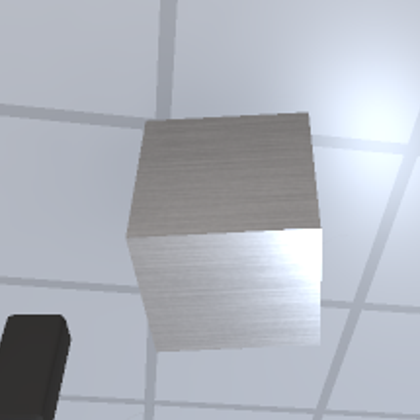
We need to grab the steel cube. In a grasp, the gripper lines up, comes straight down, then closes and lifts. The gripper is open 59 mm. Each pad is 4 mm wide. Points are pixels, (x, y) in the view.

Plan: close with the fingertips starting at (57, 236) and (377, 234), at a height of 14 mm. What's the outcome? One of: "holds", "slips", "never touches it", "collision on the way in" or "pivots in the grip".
holds
